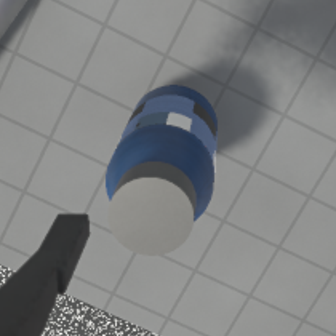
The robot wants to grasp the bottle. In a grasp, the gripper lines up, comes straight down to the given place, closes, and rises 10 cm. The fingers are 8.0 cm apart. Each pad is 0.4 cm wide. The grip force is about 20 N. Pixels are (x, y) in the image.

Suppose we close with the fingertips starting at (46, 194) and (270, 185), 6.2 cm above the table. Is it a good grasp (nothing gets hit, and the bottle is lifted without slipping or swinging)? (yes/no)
yes
